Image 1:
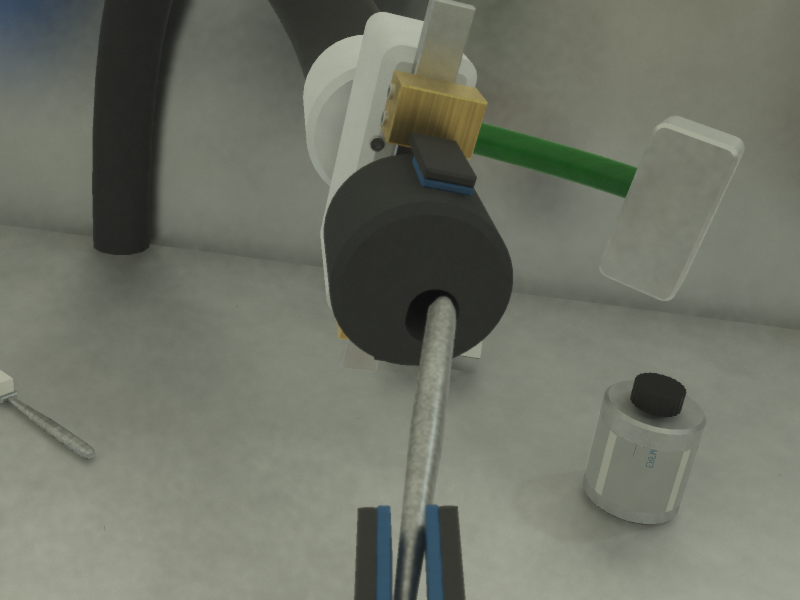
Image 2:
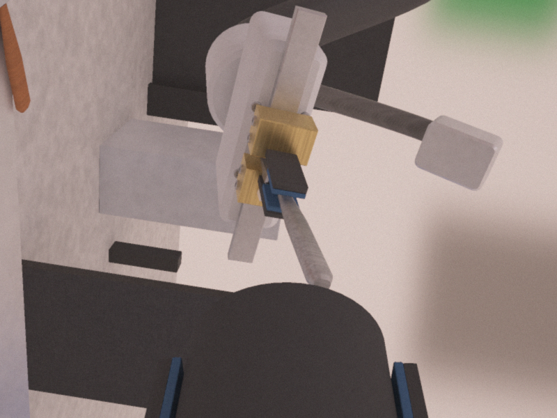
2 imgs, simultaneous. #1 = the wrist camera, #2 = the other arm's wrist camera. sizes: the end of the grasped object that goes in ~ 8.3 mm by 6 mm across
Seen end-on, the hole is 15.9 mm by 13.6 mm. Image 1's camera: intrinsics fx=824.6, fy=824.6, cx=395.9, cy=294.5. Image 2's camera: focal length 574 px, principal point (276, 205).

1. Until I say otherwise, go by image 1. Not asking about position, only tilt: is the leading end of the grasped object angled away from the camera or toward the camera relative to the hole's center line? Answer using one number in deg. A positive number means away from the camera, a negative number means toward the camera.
-3

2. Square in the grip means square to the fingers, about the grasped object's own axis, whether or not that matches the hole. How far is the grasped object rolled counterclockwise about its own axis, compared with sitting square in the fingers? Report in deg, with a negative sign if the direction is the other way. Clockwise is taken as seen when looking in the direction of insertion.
5

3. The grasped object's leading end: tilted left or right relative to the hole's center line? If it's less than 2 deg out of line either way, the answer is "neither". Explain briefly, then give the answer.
Leading end at (443, 305)
50 mm back along its center line: (421, 473)
If it were straight, that would be at (493, 448)
The difference has a component of 76.7 px left
At about 5.77 px/mm, that's 76.7 / 5.77 = 13.3 mm
Its tail end leans asin(13.3 / 50) = 15° that way, so its leading end points right
Answer: Right

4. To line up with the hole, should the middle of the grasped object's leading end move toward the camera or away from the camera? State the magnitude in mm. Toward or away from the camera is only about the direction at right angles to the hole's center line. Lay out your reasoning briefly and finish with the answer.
Image 1: leading end at (443, 305), hole at (432, 316)
Image 2: leading end at (322, 284), hole at (261, 334)
Let g be the gap along the axis, d the offset away from image 1's camera, and s the offset to the right in image 1
s ≈ 3.4 mm
In image 1 it looks -1.6 mm out along the axis: 0.52 g + 0.85 d - 0.01 s = -1.6
In image 2 it looks 15.0 mm out along the axis: 0.74 g + 0.31 d + 0.59 s = 15.0
Solving: g = 24.6 mm, d = -16.9 mm
Answer: Away, 16.9 mm

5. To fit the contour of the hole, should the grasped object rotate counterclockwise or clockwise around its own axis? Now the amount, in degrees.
Clockwise, 20 deg
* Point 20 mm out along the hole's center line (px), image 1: (445, 358)
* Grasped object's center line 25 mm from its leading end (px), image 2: (305, 245)
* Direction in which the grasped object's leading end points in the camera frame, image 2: [0.15, 0.39, -0.91]
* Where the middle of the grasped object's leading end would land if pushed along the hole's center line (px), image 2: (326, 351)
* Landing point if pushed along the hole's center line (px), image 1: (427, 257)

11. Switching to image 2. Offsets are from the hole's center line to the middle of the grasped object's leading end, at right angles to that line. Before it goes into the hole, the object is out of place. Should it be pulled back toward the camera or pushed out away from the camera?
Pulled back

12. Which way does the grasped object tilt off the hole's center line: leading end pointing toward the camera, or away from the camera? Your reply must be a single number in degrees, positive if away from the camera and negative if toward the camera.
-12

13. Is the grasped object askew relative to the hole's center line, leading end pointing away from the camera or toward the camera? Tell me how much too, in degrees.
Toward, 12 deg
